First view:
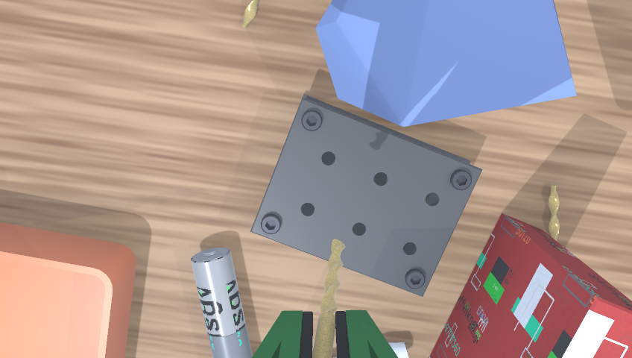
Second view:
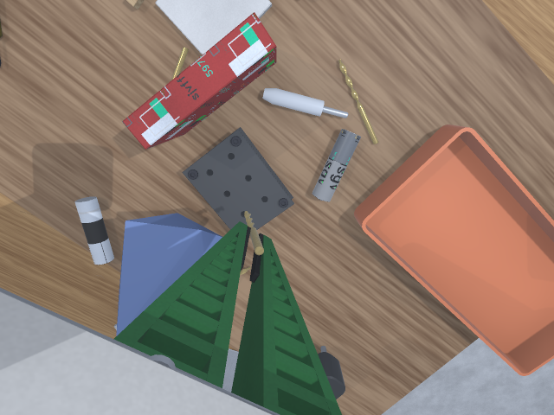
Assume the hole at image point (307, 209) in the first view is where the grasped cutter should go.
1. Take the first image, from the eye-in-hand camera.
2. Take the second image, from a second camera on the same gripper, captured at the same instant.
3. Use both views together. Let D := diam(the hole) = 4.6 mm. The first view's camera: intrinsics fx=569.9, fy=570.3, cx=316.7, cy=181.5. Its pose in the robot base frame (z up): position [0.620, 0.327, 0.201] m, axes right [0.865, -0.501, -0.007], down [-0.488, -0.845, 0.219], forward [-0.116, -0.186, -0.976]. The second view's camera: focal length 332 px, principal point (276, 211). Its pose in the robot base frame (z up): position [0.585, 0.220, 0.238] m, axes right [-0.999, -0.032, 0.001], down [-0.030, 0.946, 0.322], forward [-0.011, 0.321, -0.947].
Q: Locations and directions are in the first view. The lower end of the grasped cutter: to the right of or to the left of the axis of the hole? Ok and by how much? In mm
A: 9.1 mm right
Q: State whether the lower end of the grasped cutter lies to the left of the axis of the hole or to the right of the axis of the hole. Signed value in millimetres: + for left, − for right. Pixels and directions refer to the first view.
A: -9.1
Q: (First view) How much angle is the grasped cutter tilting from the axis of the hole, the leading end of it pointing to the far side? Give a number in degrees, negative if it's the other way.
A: -9
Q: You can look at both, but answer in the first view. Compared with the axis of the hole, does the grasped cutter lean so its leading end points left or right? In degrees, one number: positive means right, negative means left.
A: 6
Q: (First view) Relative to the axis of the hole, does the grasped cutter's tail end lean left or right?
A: left
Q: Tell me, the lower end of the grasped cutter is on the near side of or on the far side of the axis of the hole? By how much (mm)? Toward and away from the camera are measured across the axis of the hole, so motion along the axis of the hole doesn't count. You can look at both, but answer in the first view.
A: 1.8 mm to the near side
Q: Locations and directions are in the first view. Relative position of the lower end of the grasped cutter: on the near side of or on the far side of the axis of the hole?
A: near side
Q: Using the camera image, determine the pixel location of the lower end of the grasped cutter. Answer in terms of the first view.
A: (338, 243)
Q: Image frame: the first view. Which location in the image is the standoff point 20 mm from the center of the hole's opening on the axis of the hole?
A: (306, 227)
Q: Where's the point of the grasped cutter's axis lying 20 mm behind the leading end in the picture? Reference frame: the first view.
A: (332, 283)
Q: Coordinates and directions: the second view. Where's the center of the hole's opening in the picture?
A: (264, 199)
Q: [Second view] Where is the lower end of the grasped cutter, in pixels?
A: (247, 213)
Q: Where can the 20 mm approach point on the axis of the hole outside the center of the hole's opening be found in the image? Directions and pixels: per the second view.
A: (263, 208)
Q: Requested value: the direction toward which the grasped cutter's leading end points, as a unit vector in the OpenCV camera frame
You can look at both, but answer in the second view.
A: [-0.17, -0.24, 0.96]
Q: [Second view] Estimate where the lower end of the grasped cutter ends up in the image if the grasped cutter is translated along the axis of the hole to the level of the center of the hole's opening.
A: (252, 194)
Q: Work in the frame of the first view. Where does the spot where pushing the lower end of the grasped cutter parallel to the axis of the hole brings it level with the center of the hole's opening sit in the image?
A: (335, 204)
